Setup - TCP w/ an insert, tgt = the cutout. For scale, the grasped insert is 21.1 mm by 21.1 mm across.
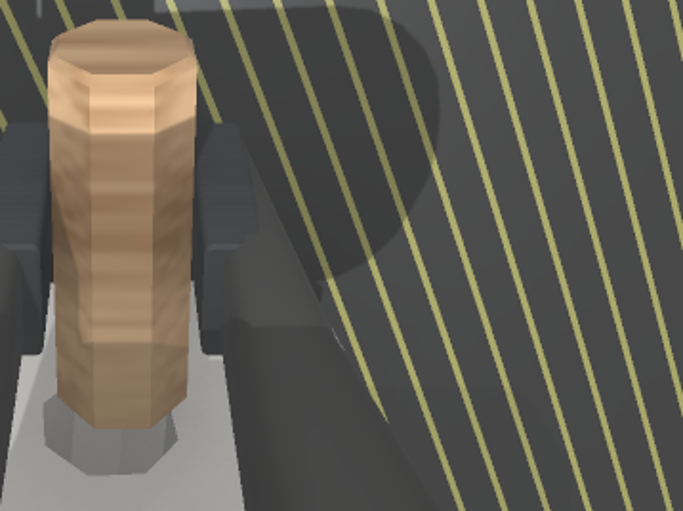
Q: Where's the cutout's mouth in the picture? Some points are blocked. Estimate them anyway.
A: [109, 421]
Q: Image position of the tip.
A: [122, 381]
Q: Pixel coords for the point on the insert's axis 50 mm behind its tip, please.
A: [122, 117]
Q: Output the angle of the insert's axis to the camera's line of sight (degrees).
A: 45 degrees
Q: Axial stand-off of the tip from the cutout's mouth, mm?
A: 3.6 mm
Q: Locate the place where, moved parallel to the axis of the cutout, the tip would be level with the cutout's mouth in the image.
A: [120, 399]
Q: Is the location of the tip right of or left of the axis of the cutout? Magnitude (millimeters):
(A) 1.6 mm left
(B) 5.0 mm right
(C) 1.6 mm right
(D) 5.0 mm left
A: C
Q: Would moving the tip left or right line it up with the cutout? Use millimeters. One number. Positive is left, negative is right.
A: 1.6
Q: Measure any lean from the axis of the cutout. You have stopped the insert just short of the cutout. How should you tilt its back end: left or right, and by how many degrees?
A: Right, 4°
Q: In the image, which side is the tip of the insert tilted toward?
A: Right
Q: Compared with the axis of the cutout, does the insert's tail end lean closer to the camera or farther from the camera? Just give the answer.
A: Closer
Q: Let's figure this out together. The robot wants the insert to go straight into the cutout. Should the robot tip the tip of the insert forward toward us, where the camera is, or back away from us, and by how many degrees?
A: Forward toward us, 6 degrees.
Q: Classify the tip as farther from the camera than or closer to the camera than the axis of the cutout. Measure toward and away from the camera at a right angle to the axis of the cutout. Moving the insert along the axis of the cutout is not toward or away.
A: Farther
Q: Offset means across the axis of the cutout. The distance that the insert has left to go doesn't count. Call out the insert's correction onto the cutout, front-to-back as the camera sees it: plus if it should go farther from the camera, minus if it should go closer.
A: -5.2 mm
